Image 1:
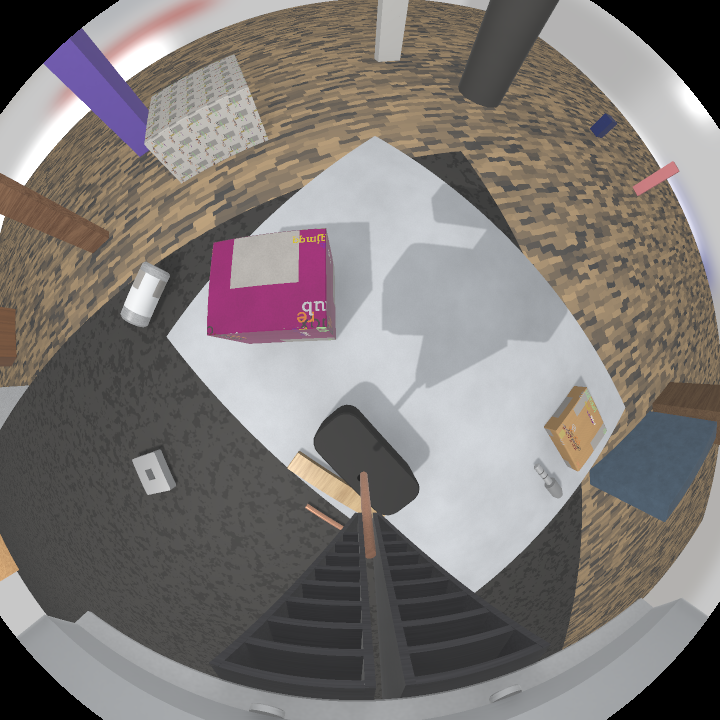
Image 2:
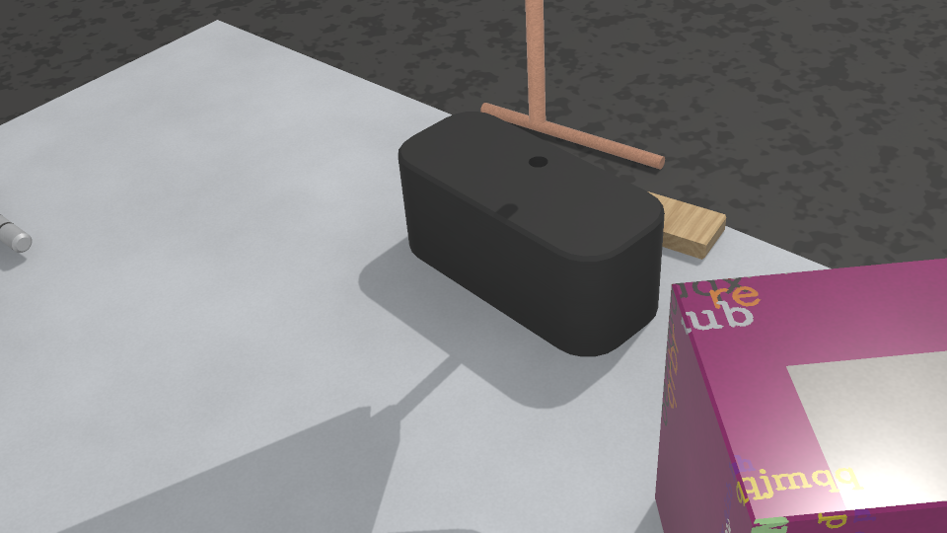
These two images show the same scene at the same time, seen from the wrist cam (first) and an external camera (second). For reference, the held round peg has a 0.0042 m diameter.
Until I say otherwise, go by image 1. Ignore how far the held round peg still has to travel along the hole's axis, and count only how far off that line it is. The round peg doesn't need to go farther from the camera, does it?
Yes, it does.
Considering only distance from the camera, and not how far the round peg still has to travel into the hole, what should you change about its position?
Move it farther from the camera
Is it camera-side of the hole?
Yes.
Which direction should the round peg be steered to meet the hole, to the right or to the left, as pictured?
It should be steered to the left.
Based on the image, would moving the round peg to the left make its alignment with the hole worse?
No
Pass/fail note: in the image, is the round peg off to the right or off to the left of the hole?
Off to the right
